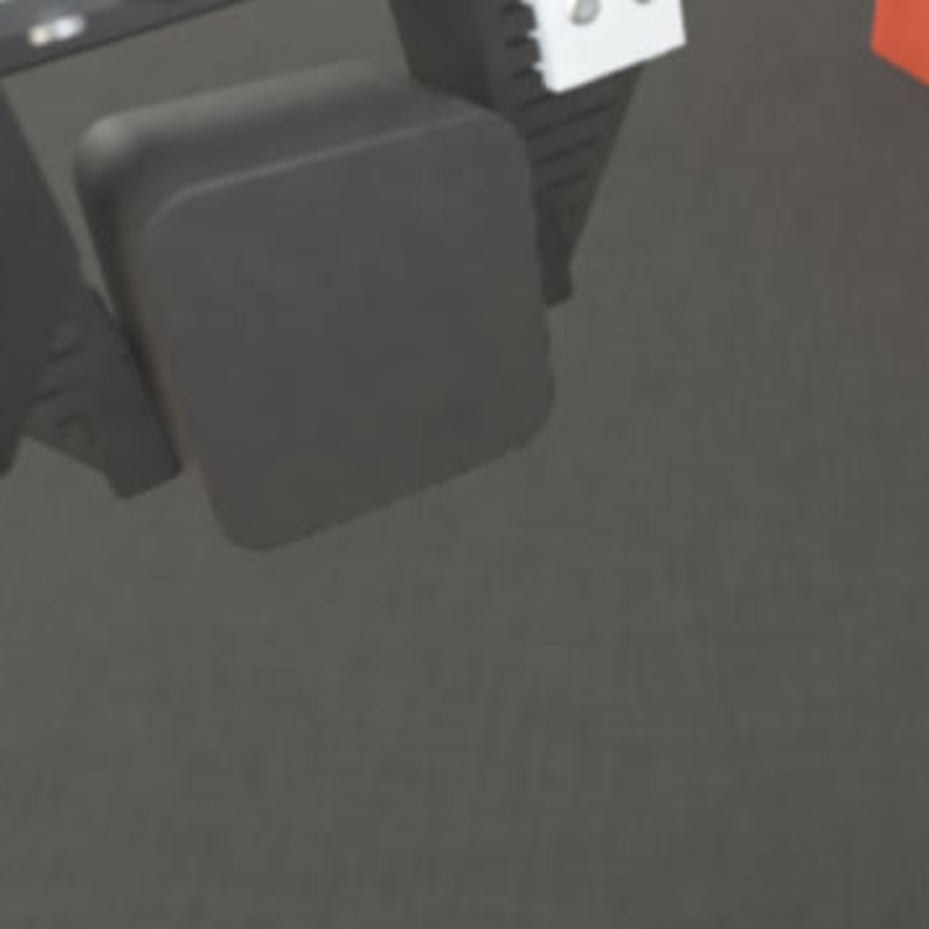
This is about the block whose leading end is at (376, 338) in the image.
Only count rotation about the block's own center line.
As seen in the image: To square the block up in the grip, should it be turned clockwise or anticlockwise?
Anticlockwise

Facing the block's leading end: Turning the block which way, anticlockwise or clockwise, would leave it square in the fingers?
Anticlockwise

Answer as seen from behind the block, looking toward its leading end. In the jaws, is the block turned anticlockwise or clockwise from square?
Anticlockwise
